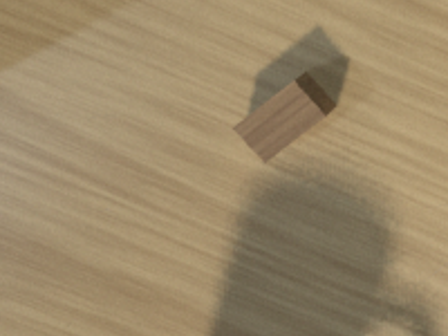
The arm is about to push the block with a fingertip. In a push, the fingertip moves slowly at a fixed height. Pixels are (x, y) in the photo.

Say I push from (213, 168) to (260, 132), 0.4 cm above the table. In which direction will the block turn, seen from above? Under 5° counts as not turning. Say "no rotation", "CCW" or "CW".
no rotation

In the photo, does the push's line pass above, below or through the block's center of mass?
Through it

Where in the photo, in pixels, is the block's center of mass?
(285, 116)
